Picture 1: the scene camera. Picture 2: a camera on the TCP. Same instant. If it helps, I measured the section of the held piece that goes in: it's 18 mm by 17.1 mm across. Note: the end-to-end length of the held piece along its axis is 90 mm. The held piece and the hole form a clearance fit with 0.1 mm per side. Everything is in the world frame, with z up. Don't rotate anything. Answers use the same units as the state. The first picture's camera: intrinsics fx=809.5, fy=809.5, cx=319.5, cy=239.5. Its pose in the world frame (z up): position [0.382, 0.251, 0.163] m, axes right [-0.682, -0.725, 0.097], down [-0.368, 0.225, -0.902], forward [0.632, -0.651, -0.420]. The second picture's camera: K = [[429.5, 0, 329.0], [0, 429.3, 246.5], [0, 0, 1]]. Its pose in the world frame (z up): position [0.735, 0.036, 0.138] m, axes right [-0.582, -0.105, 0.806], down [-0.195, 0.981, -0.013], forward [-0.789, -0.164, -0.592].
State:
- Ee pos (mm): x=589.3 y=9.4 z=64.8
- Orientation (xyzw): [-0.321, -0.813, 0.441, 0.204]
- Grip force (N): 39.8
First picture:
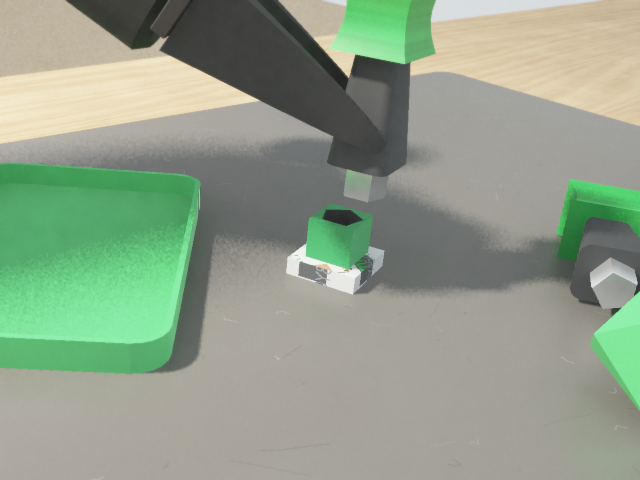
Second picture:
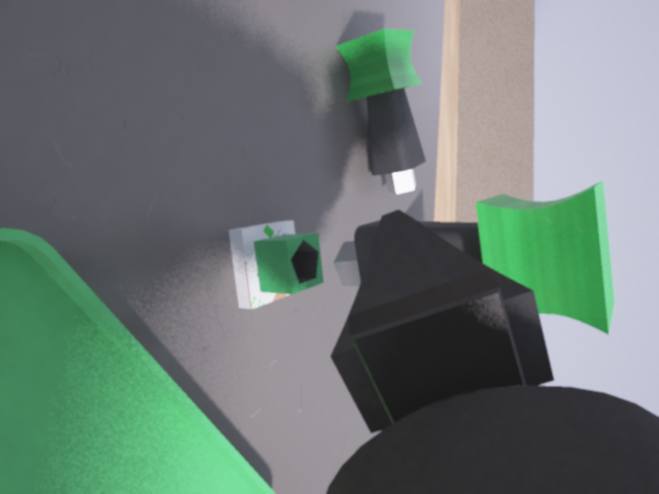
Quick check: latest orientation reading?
[-0.321, -0.813, 0.441, 0.204]
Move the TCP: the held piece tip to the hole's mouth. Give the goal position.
x=598.8 y=10.3 z=51.3
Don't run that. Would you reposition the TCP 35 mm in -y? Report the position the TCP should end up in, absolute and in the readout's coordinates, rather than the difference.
x=589.3 y=-25.6 z=64.8
